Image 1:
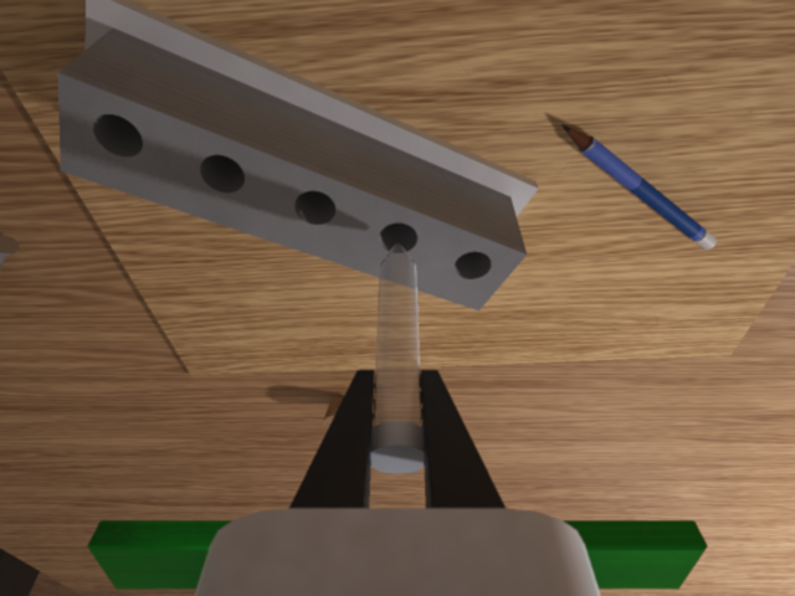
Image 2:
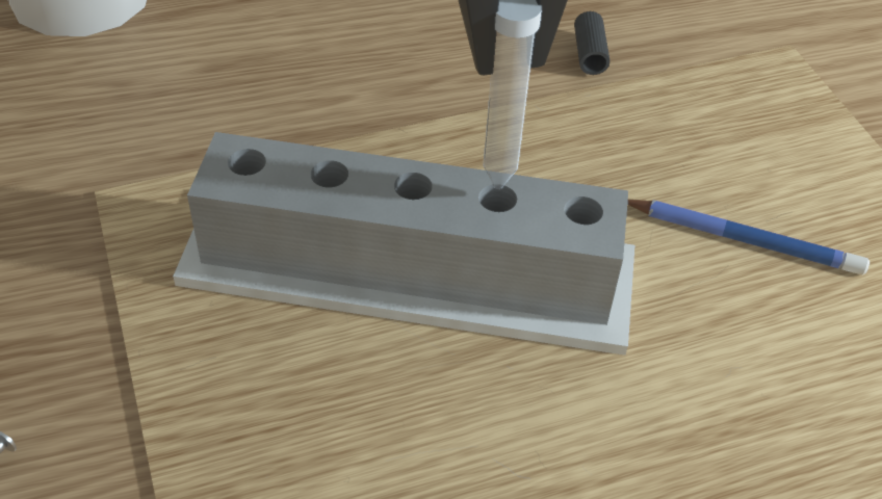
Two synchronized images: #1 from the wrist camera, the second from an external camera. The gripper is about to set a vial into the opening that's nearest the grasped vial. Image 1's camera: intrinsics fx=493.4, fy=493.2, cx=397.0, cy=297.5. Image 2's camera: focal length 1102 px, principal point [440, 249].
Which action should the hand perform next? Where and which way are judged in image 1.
It's lined up and straight, so guide it straight in.
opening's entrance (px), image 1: [398, 238]
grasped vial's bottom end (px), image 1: [398, 247]
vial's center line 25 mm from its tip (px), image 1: [397, 295]
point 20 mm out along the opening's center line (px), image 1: [398, 274]
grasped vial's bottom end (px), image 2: [498, 186]
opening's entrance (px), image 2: [497, 198]
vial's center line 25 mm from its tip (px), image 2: [503, 138]
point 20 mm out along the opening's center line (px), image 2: [501, 160]
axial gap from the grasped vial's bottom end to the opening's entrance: 6 mm
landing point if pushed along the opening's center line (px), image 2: [497, 197]
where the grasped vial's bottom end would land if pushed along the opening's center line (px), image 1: [397, 237]
